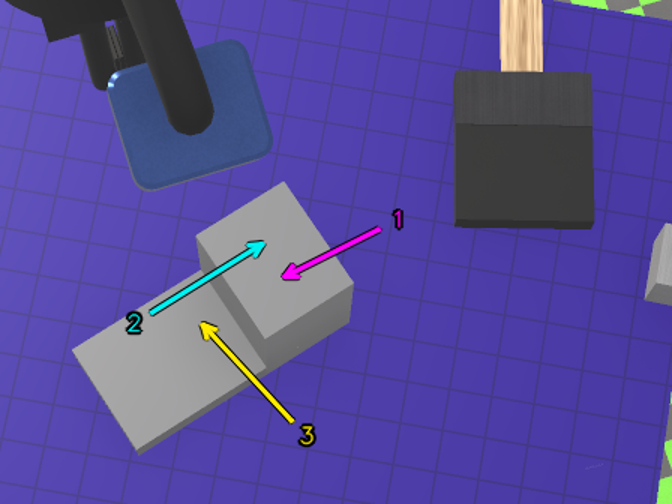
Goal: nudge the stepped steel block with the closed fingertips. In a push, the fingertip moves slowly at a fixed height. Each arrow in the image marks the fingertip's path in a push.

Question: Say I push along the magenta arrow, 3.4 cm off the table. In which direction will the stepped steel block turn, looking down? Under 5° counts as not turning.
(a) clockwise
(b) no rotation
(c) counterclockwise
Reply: b
